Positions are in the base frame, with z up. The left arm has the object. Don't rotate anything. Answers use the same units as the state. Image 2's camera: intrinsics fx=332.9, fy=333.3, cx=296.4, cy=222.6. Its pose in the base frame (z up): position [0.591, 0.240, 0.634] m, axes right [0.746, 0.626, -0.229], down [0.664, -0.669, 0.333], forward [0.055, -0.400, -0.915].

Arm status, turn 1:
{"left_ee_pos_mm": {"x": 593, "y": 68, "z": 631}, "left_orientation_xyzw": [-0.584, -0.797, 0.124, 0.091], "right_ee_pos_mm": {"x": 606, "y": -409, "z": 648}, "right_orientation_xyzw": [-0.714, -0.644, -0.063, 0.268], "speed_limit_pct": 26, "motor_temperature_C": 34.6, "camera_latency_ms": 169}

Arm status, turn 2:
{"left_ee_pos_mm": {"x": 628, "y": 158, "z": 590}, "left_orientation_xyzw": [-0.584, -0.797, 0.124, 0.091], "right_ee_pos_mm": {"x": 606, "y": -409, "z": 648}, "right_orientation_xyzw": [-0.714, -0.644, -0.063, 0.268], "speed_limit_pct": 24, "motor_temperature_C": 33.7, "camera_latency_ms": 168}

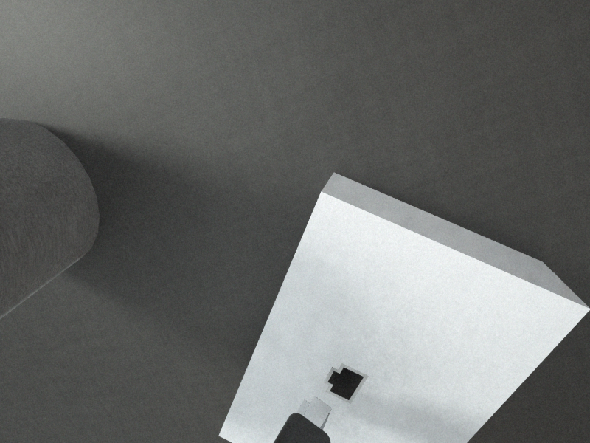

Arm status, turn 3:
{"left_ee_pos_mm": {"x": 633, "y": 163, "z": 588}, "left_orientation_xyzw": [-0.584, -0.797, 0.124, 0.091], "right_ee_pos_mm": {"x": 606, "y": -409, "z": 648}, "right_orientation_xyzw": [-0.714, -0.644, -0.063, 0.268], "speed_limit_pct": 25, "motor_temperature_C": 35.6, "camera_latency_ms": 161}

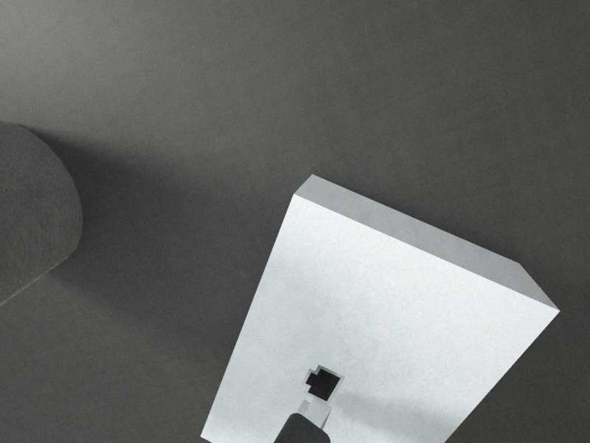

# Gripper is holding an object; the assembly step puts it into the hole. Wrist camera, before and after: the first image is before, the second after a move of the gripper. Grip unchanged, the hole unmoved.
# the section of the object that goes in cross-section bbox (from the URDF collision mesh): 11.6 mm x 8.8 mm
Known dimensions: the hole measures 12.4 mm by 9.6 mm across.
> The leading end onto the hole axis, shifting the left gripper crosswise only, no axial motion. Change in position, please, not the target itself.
{"x": -1, "y": 4, "z": 0}
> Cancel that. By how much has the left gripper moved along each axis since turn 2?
{"x": 5, "y": 5, "z": -2}
